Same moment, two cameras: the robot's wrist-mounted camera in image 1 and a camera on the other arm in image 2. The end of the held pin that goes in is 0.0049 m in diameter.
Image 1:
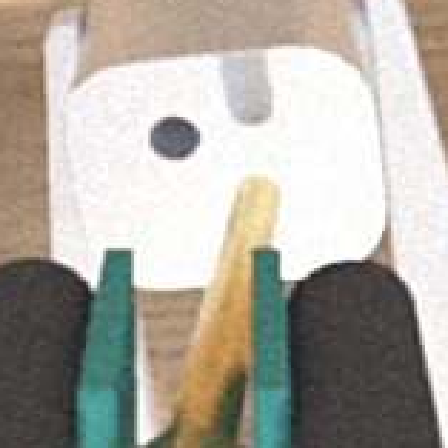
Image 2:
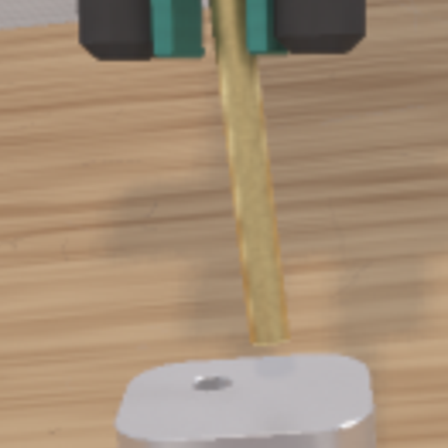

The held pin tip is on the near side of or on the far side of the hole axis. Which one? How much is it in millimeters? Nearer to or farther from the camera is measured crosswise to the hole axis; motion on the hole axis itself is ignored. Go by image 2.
Near side, 4.1 mm
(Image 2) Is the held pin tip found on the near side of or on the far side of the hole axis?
Near side
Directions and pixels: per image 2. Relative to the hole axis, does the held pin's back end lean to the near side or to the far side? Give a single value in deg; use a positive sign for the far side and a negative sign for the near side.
12
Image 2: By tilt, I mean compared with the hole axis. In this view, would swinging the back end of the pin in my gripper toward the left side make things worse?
Yes
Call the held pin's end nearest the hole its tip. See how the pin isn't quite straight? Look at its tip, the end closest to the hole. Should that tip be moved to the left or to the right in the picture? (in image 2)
Left
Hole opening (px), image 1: (174, 139)
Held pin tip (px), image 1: (258, 195)
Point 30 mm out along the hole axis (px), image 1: (151, 331)
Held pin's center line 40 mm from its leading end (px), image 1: (209, 408)
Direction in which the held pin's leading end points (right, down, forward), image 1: [0.10, -0.23, 0.97]
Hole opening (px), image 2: (211, 383)
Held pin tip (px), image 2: (270, 342)
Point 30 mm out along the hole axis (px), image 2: (188, 148)
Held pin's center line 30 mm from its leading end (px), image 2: (240, 95)
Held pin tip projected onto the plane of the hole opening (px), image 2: (274, 389)
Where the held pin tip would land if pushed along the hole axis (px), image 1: (259, 161)
